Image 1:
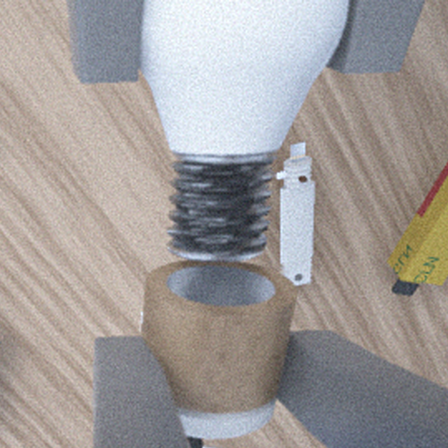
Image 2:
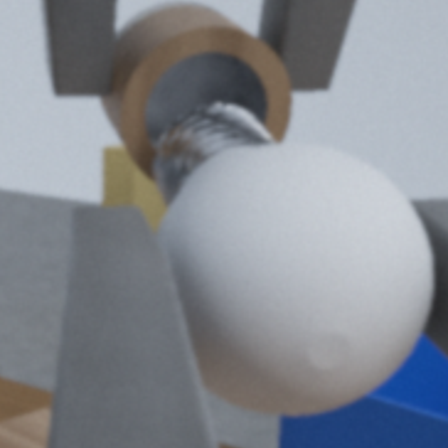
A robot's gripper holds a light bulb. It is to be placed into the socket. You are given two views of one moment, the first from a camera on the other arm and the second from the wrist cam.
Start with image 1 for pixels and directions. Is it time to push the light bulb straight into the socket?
No. Tilt the light bulb's back end 3° right and 5° to the near side, pivoting on its leading end. Move the light bulb 1.6 mm right and 5.1 mm to the near side. Then slide it straight in.
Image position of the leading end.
[214, 250]
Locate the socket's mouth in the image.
[219, 284]
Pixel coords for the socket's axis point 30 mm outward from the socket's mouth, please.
[246, 96]
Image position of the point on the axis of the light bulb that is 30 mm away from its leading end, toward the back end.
[231, 60]
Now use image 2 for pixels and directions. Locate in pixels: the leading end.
[209, 157]
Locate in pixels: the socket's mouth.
[206, 113]
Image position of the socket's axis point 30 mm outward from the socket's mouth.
[264, 176]
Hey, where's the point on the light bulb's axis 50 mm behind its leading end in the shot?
[324, 343]
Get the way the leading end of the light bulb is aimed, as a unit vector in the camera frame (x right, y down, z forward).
[-0.03, -0.50, 0.87]
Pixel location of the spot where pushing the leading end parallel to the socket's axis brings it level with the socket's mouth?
[202, 149]
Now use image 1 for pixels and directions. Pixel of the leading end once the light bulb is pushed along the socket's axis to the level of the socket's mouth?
[211, 273]
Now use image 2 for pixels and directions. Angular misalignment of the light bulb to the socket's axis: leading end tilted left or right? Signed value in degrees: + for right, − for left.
-1
